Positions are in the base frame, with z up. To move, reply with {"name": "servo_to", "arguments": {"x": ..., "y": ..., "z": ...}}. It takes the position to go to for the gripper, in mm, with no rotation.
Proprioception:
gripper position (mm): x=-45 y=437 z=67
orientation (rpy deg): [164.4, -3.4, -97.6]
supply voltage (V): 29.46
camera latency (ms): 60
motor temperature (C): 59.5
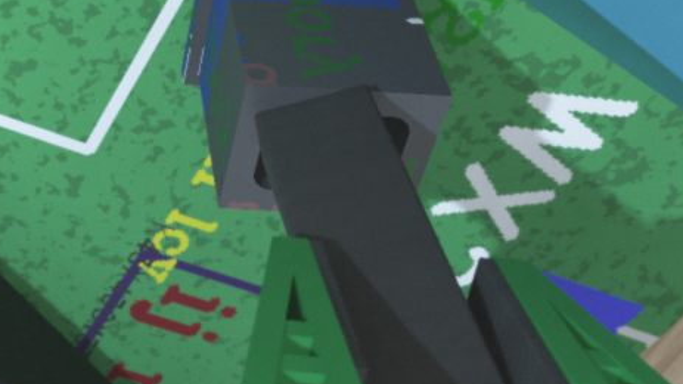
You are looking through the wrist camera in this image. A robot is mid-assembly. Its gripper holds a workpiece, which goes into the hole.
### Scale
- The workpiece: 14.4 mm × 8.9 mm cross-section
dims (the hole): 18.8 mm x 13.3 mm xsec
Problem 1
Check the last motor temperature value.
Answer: 59.5 C

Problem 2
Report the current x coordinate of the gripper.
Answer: -45

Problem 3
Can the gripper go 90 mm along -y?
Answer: {"name": "servo_to", "arguments": {"x": -45, "y": 347, "z": 67}}

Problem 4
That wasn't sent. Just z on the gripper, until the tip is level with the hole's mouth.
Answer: {"name": "servo_to", "arguments": {"x": -45, "y": 437, "z": 66}}
